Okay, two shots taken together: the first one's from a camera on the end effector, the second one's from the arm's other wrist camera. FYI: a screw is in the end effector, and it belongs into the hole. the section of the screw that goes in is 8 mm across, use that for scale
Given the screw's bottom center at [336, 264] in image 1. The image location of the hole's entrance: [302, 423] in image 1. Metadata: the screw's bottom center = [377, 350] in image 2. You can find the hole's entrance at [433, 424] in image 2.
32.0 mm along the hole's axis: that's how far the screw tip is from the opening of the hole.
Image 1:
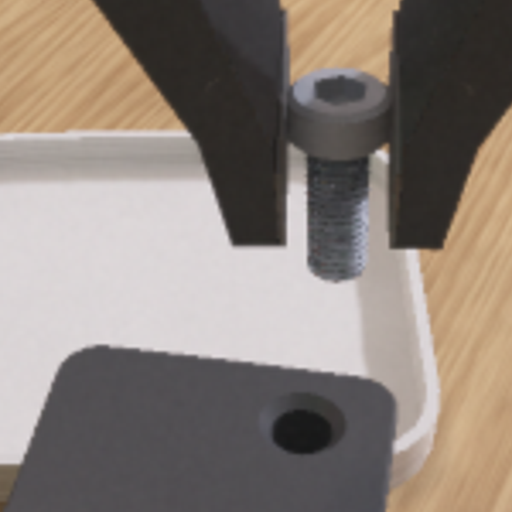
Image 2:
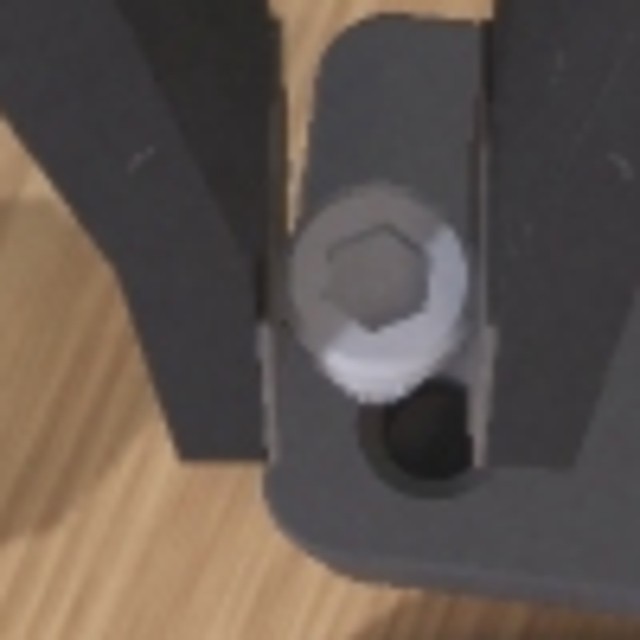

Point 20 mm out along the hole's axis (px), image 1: [309, 323]
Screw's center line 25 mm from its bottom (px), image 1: [338, 105]
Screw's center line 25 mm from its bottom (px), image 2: [378, 283]
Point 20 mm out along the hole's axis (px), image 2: [424, 394]
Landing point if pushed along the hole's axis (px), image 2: [399, 405]
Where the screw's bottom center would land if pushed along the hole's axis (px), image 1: [322, 431]
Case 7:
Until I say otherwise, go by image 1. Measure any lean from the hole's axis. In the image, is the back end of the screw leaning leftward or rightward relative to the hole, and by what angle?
Leftward, 3°
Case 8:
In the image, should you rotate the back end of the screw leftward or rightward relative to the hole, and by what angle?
Rightward, 3°
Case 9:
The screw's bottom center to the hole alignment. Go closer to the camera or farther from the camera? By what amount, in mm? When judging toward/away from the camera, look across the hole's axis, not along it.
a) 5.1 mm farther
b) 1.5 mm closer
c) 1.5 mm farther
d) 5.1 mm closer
c
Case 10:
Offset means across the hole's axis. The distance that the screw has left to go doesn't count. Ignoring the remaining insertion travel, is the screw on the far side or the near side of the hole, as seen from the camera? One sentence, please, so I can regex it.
It is on the near side.
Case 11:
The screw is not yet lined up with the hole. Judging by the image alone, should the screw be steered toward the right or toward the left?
Toward the left
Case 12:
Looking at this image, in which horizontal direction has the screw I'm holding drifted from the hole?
To the right.
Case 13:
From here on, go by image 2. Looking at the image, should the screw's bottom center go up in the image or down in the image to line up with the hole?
Down
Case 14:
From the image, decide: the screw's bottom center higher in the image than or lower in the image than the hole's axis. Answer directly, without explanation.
Higher
